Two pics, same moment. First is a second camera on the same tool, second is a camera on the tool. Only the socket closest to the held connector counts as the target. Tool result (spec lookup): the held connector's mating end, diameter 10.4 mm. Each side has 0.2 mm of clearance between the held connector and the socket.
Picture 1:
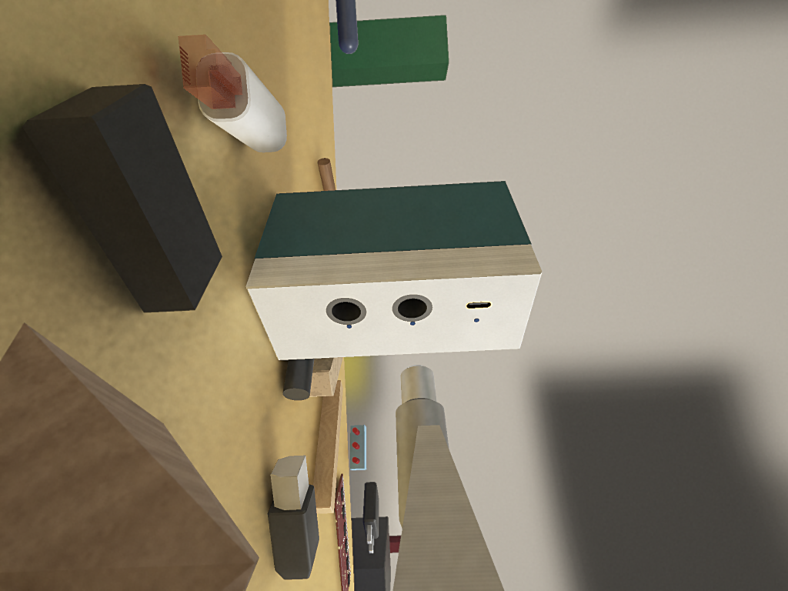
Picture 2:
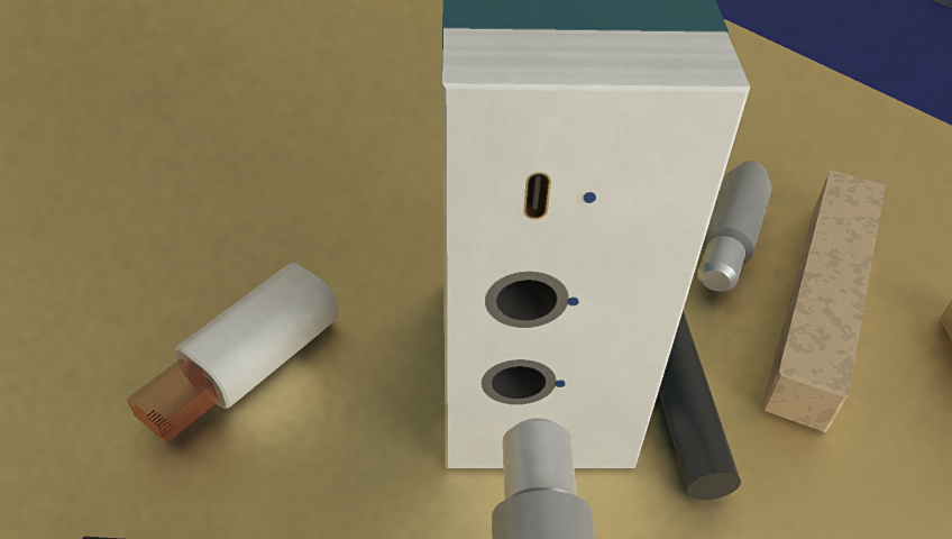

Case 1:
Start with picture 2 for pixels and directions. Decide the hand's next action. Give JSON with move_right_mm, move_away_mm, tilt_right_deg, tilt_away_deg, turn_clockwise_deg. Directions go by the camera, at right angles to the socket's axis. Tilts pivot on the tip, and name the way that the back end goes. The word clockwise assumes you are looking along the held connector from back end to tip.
{"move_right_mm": 0.1, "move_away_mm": 0.0, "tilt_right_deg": 0, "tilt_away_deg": 0, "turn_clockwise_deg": 0}
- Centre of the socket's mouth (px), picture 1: (412, 308)
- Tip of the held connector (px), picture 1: (416, 371)
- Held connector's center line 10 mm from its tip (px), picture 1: (418, 399)
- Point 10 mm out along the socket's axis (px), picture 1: (413, 329)
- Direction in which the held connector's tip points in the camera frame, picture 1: [-0.03, -0.71, 0.70]
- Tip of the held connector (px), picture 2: (536, 431)
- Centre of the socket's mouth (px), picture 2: (526, 300)
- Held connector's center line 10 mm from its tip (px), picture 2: (540, 490)
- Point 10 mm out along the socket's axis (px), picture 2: (530, 344)
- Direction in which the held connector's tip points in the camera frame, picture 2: [-0.01, -0.71, 0.70]
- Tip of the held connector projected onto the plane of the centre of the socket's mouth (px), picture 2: (526, 300)
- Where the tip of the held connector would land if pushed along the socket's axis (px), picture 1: (412, 308)
